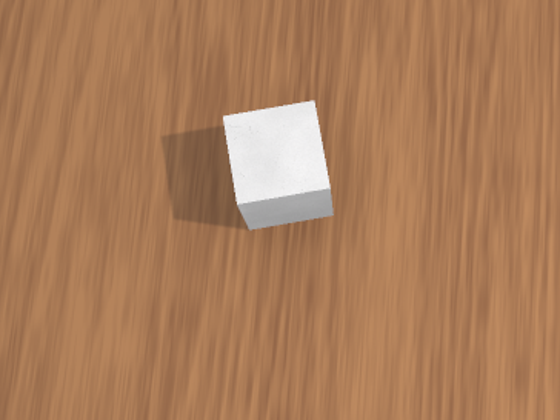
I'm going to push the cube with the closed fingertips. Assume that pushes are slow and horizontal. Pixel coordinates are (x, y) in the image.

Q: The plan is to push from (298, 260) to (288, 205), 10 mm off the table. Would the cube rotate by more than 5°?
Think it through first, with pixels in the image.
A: In the image, it goes mostly up.
The center of mass is at (280, 167). Projected to the push's height, it's at (282, 175).
The push's line passes through the center of mass.
Pushing up, through the center of mass, slides it with almost no turn.
Answer: No.
